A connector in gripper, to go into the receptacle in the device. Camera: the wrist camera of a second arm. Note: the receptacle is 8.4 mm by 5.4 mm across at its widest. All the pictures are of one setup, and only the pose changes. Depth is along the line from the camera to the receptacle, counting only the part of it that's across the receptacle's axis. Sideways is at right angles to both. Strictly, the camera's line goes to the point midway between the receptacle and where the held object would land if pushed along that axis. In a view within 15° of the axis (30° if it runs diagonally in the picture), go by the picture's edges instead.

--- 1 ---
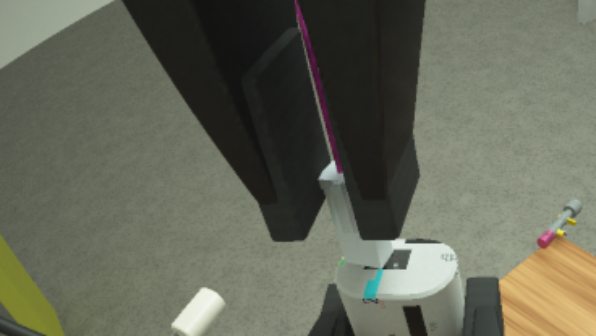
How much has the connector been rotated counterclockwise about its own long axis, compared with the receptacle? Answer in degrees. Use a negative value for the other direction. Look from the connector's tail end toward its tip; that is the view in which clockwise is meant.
-14

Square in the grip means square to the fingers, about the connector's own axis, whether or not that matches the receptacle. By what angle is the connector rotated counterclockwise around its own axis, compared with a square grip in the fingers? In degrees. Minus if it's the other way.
-14

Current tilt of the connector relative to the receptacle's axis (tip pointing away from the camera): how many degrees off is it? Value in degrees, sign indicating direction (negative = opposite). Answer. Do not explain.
-1

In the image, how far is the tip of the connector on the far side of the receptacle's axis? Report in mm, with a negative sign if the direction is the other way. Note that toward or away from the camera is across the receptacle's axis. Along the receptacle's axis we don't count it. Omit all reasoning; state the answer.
2

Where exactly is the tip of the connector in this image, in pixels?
(369, 257)

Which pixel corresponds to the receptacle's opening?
(387, 259)

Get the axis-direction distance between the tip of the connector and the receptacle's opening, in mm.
0 mm

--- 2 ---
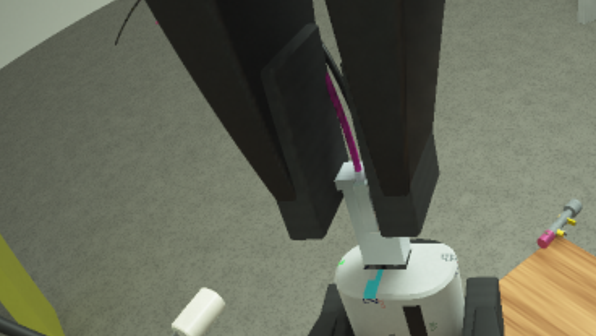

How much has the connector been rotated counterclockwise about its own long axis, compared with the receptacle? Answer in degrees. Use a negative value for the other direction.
0

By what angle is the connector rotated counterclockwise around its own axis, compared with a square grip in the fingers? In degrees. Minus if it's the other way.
0

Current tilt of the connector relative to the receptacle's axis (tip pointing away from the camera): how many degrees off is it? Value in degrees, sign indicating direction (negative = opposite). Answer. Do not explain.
-1

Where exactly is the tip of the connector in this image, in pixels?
(388, 256)

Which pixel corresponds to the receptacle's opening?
(387, 259)

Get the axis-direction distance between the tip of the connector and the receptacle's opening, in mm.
1 mm

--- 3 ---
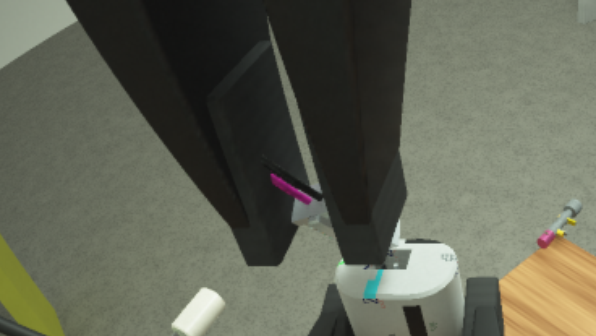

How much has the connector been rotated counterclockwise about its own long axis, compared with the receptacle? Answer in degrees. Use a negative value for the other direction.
0

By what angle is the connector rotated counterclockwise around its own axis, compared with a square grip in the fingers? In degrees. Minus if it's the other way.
5

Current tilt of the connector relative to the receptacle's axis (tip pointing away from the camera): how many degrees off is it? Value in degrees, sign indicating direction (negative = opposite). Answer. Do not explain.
21

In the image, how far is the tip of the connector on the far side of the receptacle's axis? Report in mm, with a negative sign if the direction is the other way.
0

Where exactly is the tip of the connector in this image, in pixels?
(382, 237)

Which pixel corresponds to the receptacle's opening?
(387, 259)

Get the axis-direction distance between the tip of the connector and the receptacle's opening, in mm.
5 mm

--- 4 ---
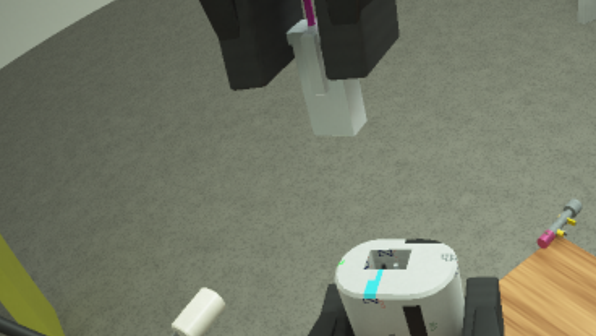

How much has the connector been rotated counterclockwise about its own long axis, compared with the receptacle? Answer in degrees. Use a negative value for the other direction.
-8

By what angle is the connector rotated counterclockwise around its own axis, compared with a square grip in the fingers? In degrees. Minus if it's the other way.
-8

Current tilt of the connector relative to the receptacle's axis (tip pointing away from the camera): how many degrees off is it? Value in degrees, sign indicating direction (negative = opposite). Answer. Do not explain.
0

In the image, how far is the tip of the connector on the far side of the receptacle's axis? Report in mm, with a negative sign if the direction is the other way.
7

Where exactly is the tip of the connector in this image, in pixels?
(340, 129)

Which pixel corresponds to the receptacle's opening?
(387, 259)

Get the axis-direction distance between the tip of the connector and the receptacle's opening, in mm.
25 mm

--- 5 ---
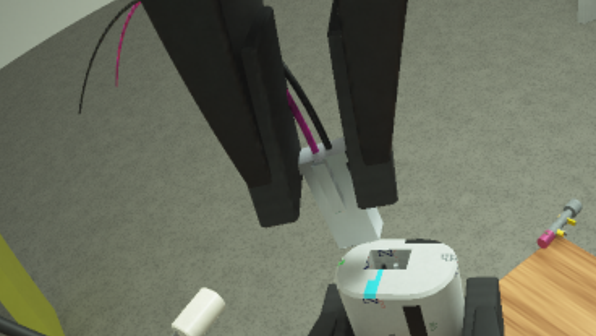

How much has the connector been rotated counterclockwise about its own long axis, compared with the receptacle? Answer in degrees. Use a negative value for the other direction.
7

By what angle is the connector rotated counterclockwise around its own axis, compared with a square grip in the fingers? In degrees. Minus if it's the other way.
-11

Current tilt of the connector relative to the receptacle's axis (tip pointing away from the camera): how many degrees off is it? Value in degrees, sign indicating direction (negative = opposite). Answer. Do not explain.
-4

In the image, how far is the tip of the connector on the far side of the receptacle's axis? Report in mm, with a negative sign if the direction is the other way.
3

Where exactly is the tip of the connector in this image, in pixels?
(362, 236)

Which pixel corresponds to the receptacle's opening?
(387, 259)

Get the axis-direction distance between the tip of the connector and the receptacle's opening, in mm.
5 mm

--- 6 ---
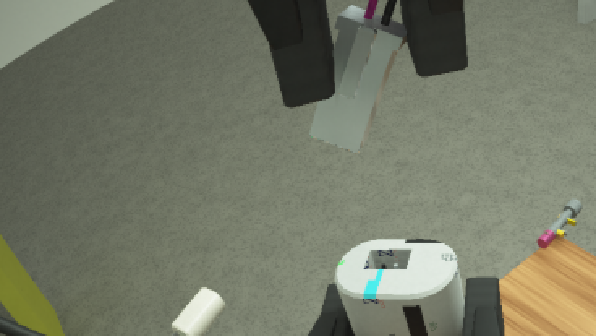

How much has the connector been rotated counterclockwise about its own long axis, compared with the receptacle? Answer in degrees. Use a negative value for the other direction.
-1

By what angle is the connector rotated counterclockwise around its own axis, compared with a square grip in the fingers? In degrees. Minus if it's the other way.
-22

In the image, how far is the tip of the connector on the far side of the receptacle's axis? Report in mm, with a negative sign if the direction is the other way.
-5

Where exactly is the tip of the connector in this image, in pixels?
(338, 138)

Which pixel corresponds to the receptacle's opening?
(387, 259)

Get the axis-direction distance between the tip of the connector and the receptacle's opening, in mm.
30 mm

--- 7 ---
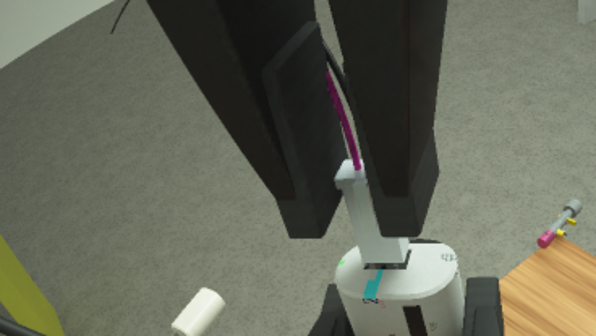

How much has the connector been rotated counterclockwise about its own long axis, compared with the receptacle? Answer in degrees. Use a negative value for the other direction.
0

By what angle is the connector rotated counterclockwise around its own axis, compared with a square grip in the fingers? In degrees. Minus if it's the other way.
0

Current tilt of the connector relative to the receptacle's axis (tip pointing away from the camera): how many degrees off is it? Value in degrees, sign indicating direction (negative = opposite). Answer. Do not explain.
0

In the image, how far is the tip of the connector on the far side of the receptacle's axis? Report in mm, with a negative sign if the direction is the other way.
0

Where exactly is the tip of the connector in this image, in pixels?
(386, 254)

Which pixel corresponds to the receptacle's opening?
(387, 259)

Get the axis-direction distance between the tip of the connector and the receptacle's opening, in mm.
1 mm

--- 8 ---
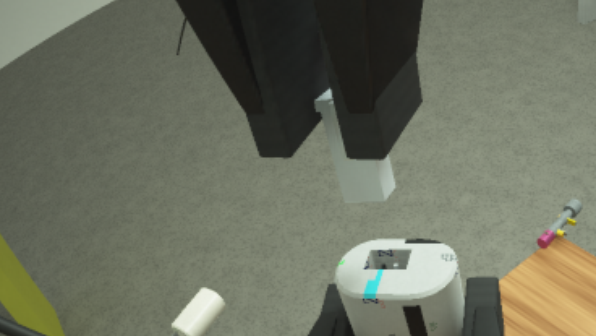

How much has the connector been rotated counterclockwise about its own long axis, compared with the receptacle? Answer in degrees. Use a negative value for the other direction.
-7

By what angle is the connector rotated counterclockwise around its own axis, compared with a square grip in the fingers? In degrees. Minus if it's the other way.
0

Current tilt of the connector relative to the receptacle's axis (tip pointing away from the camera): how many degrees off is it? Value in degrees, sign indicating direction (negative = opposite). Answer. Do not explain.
-9

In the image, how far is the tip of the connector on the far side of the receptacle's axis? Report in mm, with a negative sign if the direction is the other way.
2

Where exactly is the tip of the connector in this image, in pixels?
(370, 195)

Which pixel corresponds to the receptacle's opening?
(387, 259)

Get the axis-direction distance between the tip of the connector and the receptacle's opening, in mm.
14 mm
